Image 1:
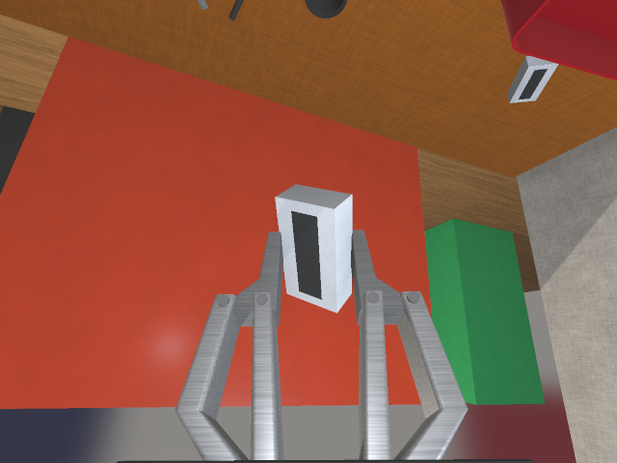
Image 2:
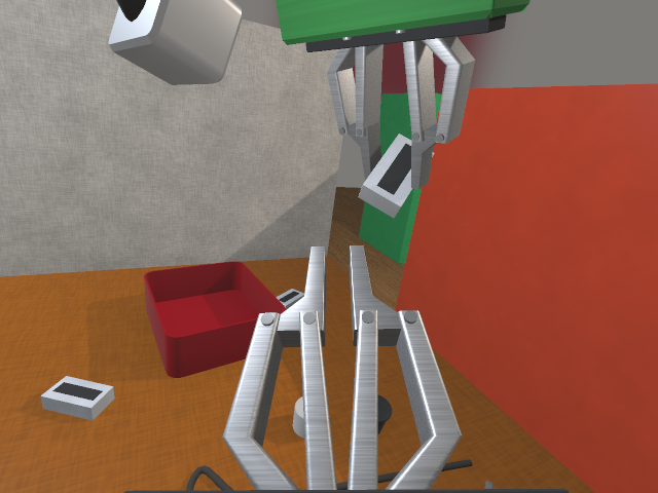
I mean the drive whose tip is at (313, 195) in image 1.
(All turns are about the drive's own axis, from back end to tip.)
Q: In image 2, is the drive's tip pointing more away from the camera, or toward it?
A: toward

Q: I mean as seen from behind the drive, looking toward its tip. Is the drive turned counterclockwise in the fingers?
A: yes

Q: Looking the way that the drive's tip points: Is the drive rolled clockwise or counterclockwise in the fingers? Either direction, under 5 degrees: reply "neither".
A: counterclockwise

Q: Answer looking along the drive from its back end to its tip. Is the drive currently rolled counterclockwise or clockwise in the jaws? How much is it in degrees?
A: 32 degrees counterclockwise
